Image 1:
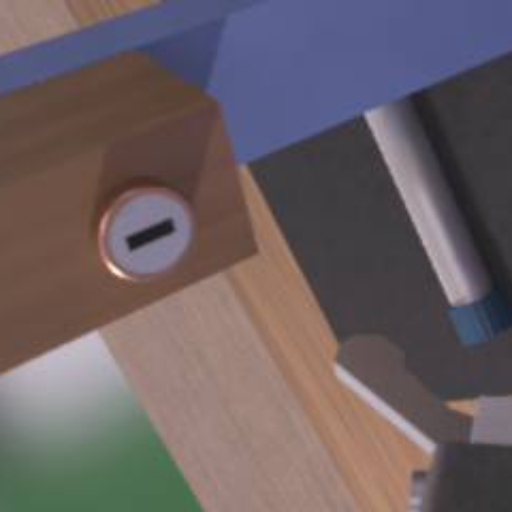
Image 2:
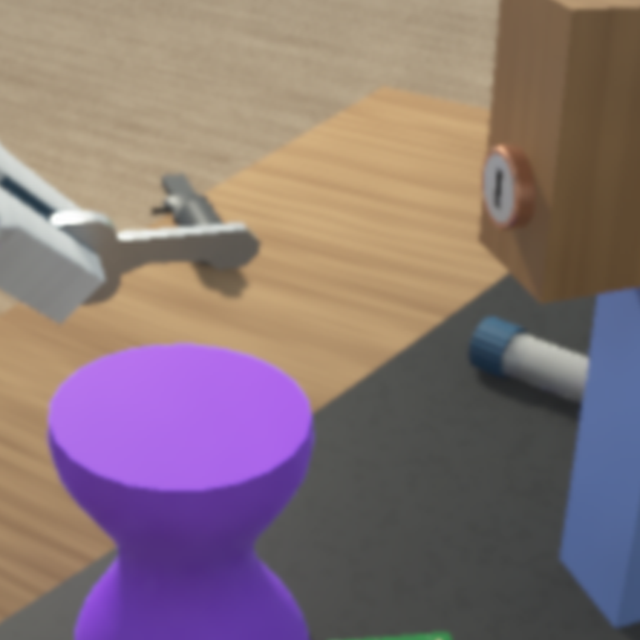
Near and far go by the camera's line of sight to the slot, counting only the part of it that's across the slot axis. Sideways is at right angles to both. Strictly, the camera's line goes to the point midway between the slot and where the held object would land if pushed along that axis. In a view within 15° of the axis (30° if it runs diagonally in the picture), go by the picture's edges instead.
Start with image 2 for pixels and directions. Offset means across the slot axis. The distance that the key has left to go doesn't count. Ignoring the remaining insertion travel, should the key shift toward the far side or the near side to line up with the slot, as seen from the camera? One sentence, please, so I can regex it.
It should shift toward the near side.
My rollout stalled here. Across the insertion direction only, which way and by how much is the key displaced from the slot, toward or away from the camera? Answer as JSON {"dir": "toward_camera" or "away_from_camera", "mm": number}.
{"dir": "away_from_camera", "mm": 1.7}
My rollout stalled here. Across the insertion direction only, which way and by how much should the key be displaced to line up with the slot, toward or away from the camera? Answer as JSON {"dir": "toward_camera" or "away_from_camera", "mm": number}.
{"dir": "toward_camera", "mm": 1.7}
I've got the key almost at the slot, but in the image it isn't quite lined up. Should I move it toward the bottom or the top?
top
